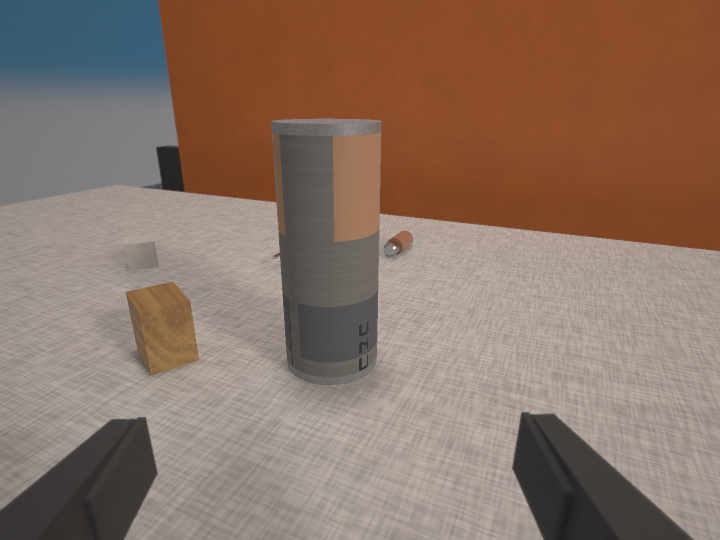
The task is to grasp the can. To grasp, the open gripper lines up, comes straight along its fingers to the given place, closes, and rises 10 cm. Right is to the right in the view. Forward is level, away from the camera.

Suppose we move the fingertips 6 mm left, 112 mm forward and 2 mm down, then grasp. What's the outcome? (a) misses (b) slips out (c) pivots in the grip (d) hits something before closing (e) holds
a
